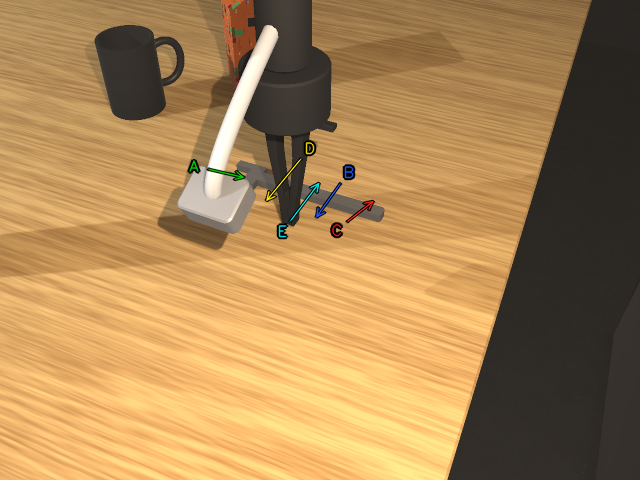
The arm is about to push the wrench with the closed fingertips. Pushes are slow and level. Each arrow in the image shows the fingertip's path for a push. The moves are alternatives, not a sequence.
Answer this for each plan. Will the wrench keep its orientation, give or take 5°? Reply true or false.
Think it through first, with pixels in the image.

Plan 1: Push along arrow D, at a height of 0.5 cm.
Center of mass: (298, 190)
Path: (300, 159) to (267, 200)
Looking along the push, its line passes 2.3 cm right of the center of mass.
Pushing on the right turns it counterclockwise.
Answer: false

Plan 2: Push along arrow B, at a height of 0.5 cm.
Center of mass: (298, 190)
Path: (340, 183) to (316, 216)
Looking along the push, its line passes 3.7 cm left of the center of mass.
Pushing on the left turns it clockwise.
Answer: false
